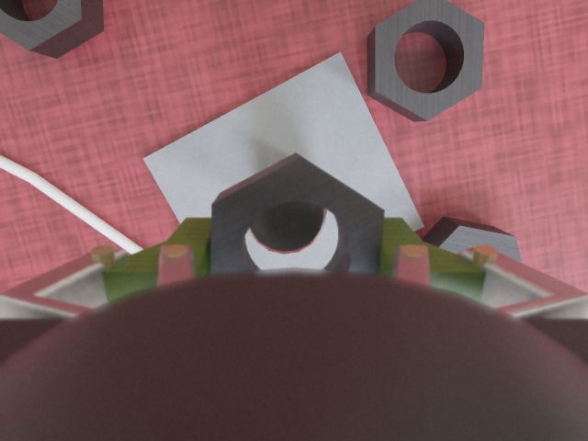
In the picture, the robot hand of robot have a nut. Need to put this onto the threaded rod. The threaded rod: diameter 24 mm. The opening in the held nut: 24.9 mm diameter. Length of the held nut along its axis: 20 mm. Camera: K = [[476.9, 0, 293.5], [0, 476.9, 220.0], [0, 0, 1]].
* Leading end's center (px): (292, 236)
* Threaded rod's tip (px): (285, 214)
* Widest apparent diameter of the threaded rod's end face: 77 px
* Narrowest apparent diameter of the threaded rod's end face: 75 px
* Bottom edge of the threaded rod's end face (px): (285, 251)
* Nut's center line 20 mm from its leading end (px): (296, 255)
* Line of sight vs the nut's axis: 13°
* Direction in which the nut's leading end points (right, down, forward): [-0.06, -0.19, 0.98]
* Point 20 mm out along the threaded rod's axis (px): (283, 228)
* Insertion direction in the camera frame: [0.00, -0.18, 0.98]
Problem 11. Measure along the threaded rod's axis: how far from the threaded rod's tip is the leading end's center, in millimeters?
Hard to tell when looking along the axis: probably 5 to 20 mm. A look from the side would help.
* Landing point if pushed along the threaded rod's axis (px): (292, 230)
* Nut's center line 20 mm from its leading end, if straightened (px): (291, 255)
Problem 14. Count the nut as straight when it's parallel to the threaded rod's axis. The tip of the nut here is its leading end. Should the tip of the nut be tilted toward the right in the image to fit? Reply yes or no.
yes
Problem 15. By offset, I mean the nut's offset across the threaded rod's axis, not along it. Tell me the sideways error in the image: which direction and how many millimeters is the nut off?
Right, 1.9 mm
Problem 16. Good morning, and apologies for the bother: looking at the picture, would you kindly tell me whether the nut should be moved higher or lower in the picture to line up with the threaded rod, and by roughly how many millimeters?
Higher, by 4.6 mm
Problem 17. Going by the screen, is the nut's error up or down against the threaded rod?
The error is down on the screen.
